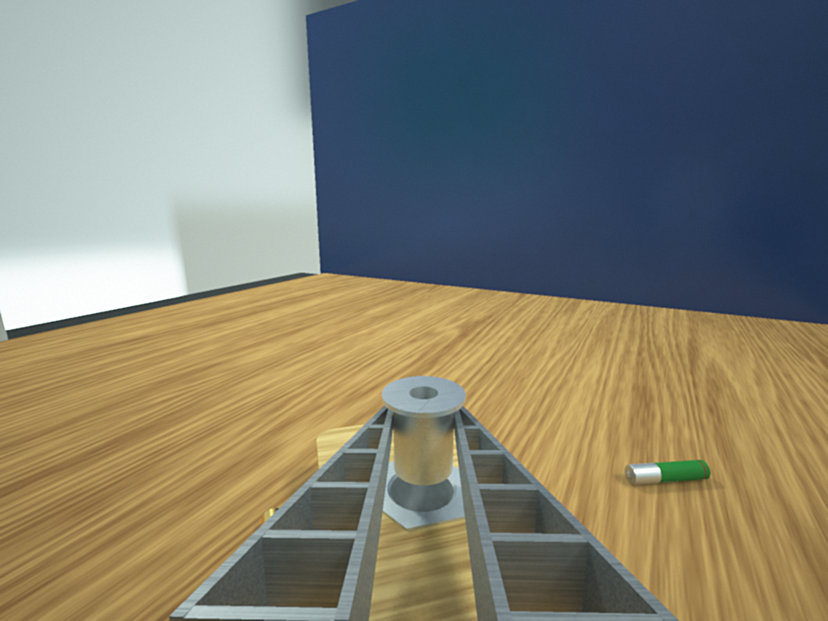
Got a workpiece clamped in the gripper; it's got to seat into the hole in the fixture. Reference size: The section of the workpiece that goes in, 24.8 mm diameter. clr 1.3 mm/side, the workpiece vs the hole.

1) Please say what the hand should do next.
It's lined up and straight, so slide it straight in.
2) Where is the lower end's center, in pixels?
[423, 466]
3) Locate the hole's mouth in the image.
[421, 487]
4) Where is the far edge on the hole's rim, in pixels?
[422, 467]
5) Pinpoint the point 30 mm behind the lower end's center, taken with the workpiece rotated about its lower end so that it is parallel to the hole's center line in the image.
[423, 401]
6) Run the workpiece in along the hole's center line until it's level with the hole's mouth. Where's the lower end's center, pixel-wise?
[423, 488]
